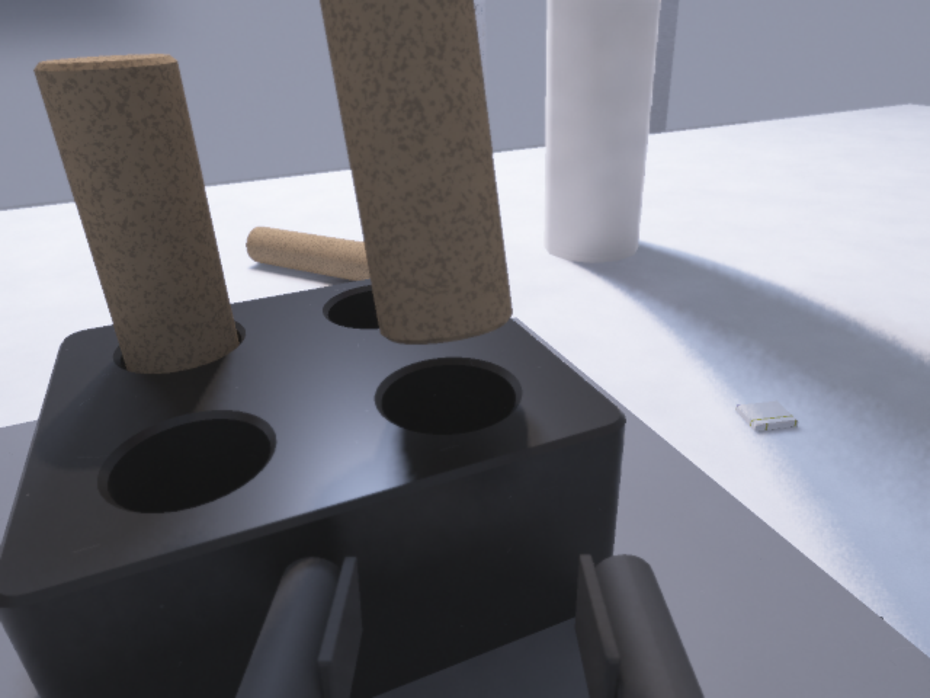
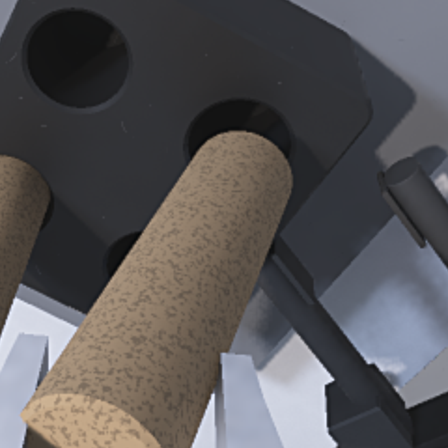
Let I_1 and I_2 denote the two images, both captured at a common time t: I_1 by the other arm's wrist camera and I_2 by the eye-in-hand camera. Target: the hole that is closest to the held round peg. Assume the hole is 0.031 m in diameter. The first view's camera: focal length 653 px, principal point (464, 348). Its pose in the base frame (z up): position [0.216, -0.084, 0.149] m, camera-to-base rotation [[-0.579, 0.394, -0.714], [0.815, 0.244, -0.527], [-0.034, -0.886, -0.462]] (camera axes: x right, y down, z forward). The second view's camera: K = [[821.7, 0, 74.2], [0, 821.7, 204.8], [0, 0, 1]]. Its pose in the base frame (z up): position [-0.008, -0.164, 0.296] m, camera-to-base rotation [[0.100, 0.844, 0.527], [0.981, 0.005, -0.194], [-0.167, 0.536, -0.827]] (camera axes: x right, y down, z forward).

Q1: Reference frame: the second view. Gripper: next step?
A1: Swing the held round peg's rear end 12° right and 6° away from the camera, pivoting on its tip. Move the held round peg 1 mm left. Then slide it straight in.
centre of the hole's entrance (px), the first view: (448, 392)
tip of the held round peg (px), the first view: (447, 326)
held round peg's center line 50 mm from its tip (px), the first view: (409, 81)
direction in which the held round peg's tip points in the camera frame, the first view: [0.14, 0.95, 0.26]
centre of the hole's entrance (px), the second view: (238, 148)
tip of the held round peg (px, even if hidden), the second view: (241, 176)
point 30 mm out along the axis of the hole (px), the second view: (238, 200)
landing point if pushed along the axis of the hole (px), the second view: (241, 148)
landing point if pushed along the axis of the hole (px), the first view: (450, 393)
